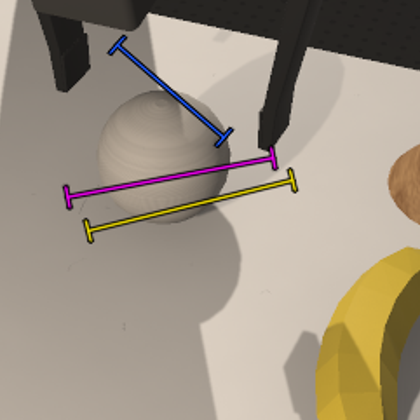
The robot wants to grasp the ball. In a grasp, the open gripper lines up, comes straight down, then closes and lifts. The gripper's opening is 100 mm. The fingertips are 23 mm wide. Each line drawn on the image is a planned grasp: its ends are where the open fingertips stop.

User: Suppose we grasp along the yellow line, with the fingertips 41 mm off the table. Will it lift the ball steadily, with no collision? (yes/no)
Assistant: no
